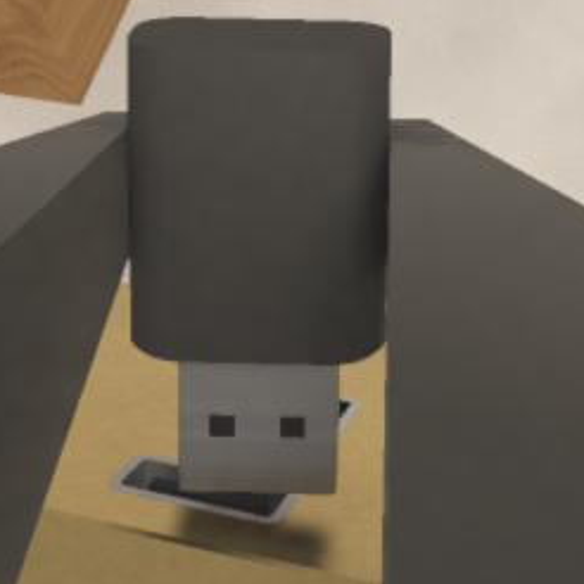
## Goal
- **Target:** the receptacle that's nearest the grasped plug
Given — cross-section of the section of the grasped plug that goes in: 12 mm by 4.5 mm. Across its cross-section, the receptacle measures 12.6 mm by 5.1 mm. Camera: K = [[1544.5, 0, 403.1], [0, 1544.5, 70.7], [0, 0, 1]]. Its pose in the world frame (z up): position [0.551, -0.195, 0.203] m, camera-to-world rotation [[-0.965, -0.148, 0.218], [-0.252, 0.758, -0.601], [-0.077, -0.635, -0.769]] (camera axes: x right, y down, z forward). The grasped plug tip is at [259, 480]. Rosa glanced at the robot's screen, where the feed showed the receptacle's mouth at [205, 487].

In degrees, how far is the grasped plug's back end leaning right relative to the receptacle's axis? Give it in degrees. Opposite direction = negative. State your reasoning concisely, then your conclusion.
Tip at [259, 480]
30 mm back along its center line: [260, 106]
If it were straight, that would be at [295, 103]
The difference has a component of 34.2 px left
At about 13.71 px/mm, that's 34.2 / 13.71 = 2.5 mm
Its back end leans asin(2.5 / 30) = 5° that way, so its tip points right
So: -5
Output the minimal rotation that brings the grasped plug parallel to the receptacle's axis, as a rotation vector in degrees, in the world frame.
[4, -3, -2]
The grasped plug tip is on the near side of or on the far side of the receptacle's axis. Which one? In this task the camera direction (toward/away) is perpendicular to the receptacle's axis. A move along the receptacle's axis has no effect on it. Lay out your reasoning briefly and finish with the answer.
Tip at [259, 480], receptacle at [205, 487]
Gap along the axis ≈ 1.9 mm
Pushed straight in, it lands at [257, 502]
Its miss has a component of 11.5 px to the near side
Scale that way ≈ 6.03 px/mm
Offset = 11.5 / 6.03 = 1.9 mm
So: near side
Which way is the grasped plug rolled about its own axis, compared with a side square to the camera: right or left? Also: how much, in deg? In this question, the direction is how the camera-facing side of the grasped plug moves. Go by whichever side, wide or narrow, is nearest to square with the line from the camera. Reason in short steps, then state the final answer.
Across its tip, its midline runs from [182, 478] to [337, 481]
Square to the camera, that would run from [181, 481] to [337, 478]
So it's rolled about 5° left
So: left, 5°
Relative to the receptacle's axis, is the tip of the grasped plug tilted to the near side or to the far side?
far side
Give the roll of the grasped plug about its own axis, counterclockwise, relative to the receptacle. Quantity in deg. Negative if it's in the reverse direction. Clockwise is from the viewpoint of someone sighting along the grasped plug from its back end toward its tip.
14
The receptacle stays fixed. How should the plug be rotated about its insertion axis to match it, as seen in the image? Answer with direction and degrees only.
clockwise 14 degrees
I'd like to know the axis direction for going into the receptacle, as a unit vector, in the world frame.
[0.00, 0.65, -0.76]
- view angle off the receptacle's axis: 63°
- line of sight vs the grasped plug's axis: 61°
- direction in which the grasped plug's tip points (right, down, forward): [-0.03, 0.97, 0.25]
